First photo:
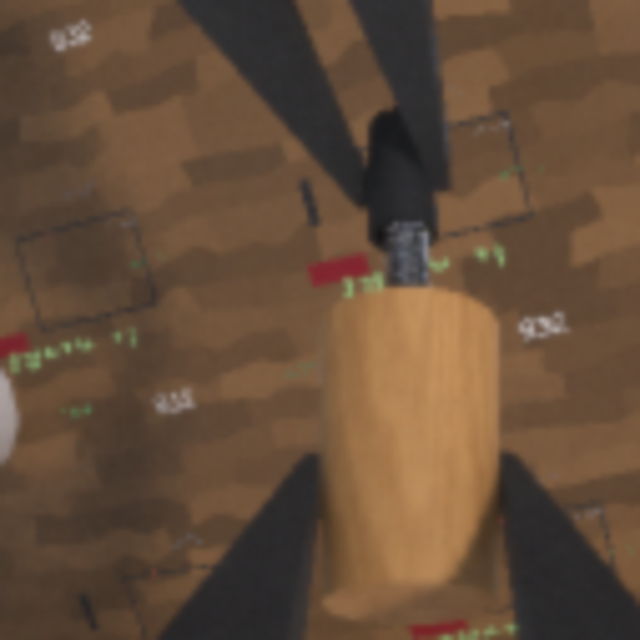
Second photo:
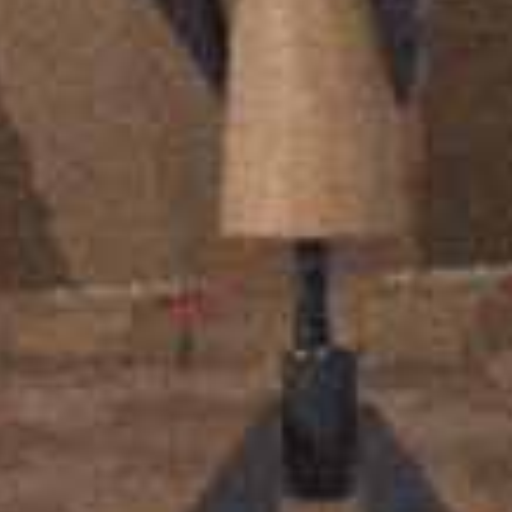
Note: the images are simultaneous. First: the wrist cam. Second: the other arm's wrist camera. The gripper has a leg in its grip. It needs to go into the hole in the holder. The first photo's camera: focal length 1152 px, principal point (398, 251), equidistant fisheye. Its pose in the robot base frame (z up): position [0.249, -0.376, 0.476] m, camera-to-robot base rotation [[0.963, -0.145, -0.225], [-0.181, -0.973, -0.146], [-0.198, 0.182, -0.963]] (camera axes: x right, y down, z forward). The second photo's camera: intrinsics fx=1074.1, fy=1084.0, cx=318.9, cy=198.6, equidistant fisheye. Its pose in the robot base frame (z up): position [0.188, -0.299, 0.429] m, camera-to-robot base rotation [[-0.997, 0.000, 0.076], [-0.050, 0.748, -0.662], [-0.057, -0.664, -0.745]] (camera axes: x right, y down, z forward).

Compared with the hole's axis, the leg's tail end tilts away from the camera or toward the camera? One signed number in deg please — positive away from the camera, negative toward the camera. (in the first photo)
0
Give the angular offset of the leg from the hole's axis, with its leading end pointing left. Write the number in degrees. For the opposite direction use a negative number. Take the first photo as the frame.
0
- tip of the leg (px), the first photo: (407, 232)
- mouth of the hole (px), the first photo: (402, 235)
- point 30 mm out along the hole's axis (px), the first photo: (403, 384)
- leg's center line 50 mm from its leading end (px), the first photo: (409, 492)
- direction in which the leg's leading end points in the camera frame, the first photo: [0.00, -0.85, 0.53]
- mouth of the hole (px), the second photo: (319, 351)
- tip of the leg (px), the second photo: (312, 351)
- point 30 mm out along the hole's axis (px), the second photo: (319, 179)
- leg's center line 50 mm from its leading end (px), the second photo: (312, 62)
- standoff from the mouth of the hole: 0.1 mm
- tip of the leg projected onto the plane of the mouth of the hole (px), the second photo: (312, 352)
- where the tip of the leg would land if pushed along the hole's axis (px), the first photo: (407, 231)
